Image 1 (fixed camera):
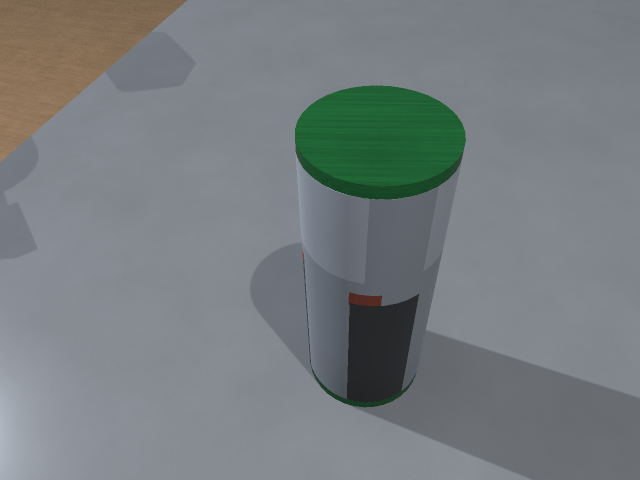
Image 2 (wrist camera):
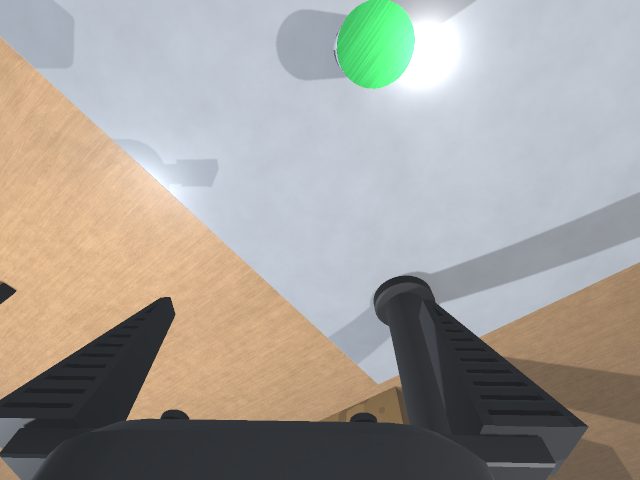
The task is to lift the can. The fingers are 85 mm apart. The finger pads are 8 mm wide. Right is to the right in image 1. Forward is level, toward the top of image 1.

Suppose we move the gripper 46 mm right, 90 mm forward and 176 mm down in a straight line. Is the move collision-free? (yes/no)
yes
